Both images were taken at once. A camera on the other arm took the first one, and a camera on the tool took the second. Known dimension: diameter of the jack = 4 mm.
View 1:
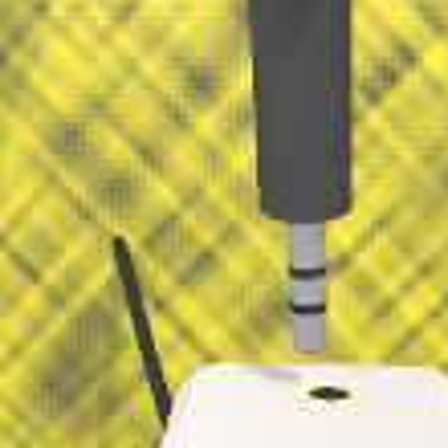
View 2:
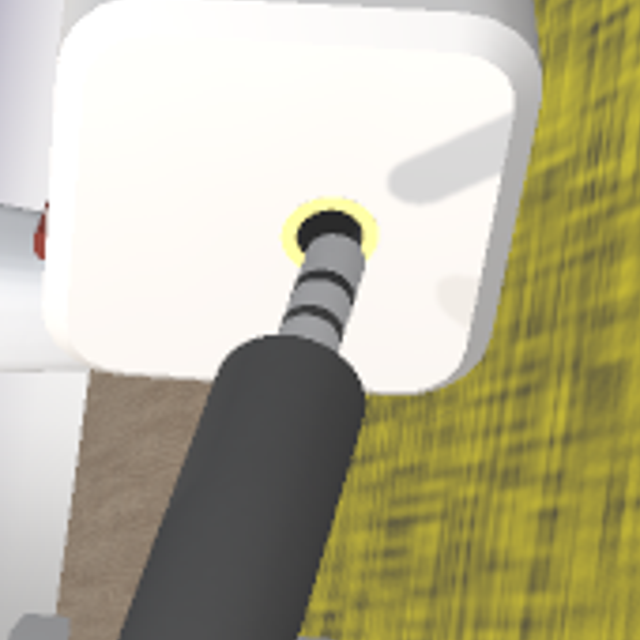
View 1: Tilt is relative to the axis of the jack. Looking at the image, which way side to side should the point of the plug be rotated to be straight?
Left
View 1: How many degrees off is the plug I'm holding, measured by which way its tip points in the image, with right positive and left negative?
2°
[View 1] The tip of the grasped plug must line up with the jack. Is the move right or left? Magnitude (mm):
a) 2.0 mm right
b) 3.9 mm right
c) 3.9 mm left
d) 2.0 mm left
a
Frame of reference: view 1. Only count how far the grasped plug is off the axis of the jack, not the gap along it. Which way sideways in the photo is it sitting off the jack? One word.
left
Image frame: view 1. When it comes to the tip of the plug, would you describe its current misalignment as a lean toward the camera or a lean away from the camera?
Away
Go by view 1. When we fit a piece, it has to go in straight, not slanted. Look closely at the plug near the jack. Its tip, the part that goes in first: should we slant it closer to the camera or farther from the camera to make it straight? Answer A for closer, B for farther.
A
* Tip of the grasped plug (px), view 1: (309, 348)
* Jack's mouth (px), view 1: (329, 394)
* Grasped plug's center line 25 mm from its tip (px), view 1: (302, 77)
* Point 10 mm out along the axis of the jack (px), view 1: (331, 289)
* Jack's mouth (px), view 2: (329, 236)
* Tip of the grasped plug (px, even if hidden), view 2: (337, 254)
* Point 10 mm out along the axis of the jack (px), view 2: (331, 341)
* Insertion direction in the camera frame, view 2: [0.13, -0.68, 0.72]
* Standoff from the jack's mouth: 4.4 mm
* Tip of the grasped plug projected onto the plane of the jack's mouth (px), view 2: (336, 209)
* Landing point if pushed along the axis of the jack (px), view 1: (308, 393)
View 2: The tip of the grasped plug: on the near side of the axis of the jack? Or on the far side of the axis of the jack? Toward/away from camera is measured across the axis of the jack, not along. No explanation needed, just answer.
Near side
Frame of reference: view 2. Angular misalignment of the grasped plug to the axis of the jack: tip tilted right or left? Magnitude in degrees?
Right, 11°
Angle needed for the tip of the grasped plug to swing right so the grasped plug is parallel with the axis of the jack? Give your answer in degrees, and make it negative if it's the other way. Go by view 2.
-11
